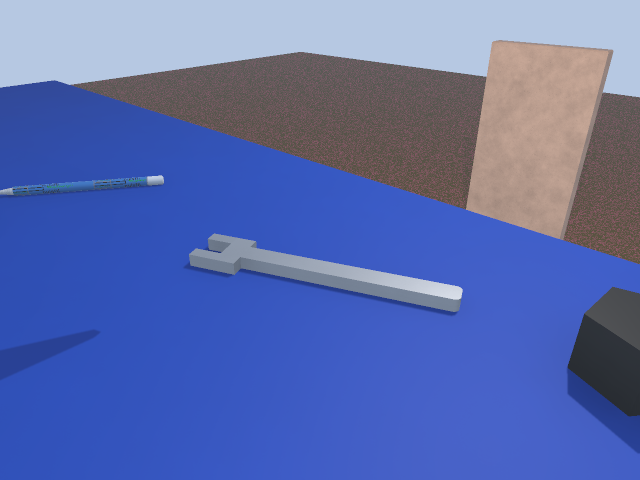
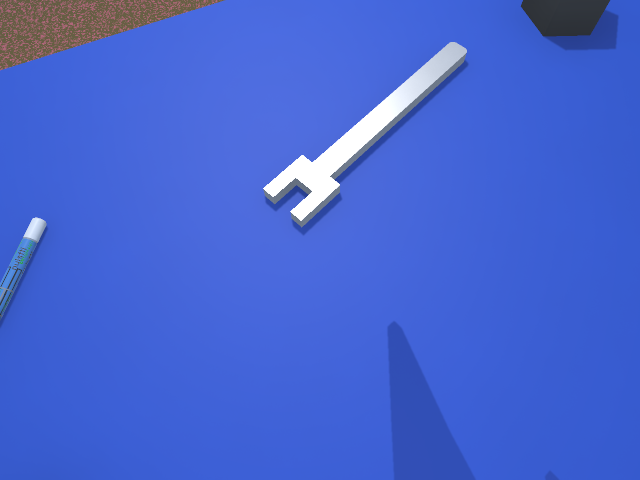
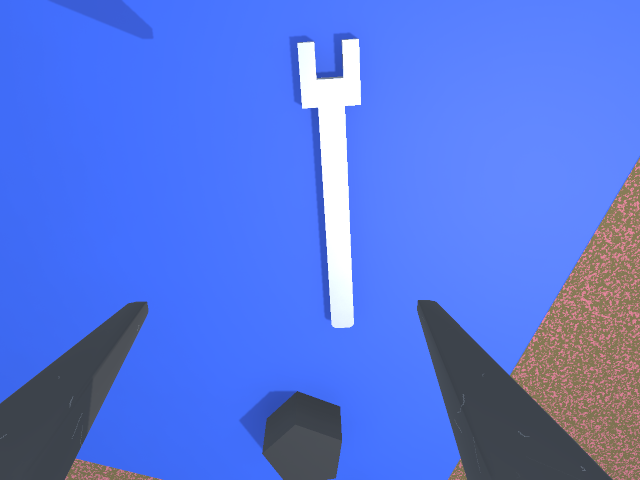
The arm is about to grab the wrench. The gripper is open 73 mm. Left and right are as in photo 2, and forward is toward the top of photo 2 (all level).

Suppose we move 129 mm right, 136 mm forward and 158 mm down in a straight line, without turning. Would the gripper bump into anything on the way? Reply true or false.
false
